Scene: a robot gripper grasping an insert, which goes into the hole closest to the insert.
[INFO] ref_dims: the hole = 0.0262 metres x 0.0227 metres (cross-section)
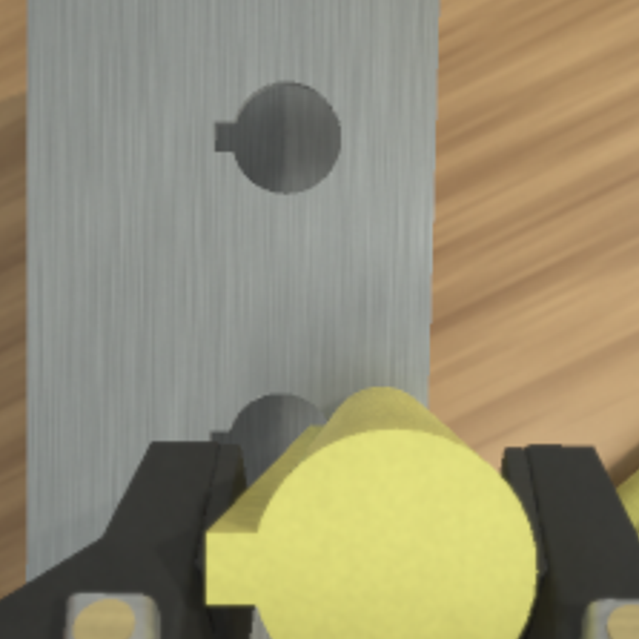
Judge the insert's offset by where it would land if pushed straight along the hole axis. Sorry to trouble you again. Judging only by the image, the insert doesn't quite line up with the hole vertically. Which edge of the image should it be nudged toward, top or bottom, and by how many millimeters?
Bottom, 2 mm

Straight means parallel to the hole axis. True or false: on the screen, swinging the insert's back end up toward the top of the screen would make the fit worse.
False

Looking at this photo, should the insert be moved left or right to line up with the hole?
It should be moved left.
